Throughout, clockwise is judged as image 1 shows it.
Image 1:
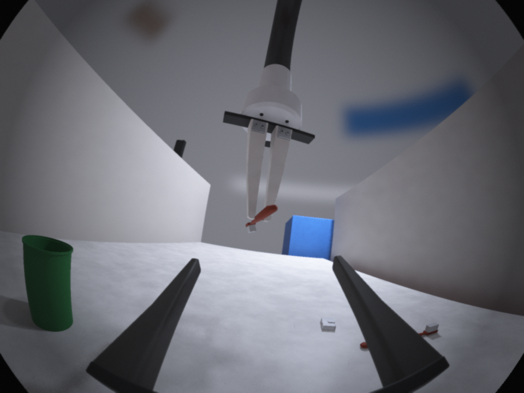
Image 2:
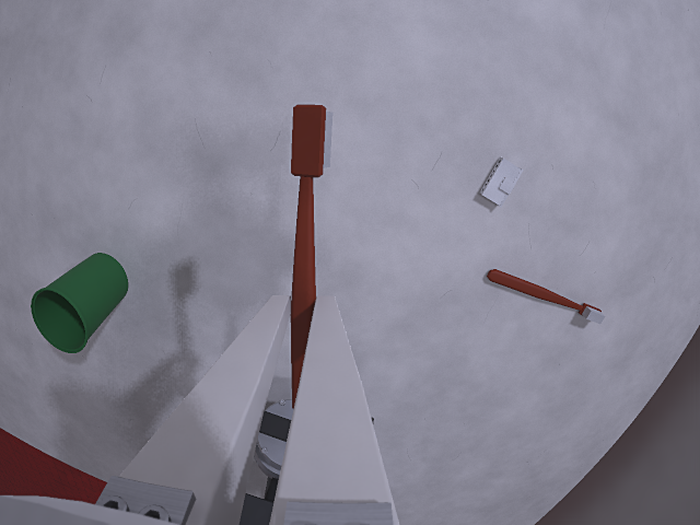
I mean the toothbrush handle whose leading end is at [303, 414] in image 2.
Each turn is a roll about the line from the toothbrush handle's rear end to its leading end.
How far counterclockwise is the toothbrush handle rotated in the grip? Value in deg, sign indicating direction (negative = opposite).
+19
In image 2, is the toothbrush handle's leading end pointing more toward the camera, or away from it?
Away
